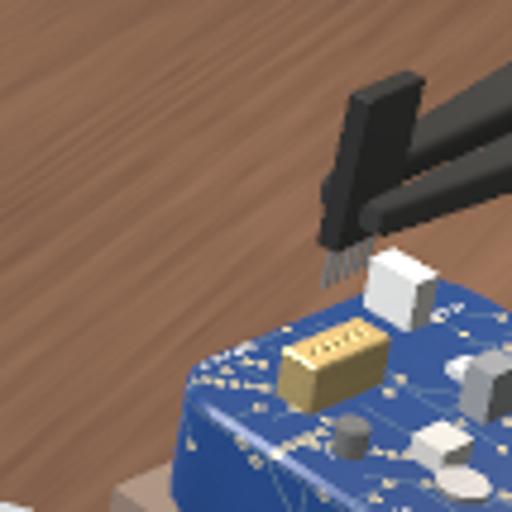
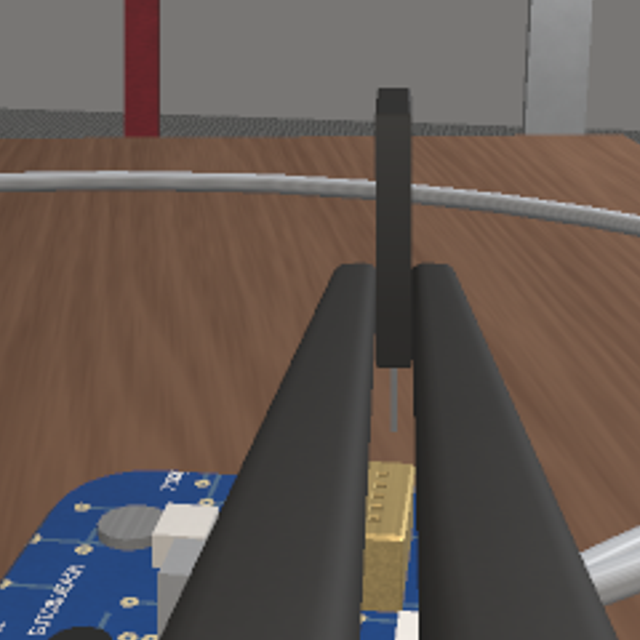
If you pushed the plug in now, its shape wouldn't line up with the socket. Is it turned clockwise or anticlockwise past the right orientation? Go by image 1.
It's turned anticlockwise past it.
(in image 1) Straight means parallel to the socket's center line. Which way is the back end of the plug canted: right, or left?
It's canted right.
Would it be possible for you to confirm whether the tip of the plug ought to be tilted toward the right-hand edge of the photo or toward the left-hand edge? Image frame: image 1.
It ought to be tilted toward the right-hand edge.
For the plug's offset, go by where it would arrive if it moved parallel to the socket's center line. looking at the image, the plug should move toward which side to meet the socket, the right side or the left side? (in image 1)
the right side
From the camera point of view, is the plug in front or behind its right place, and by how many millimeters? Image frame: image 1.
Behind, 1.3 mm
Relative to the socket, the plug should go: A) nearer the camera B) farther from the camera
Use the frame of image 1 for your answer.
A
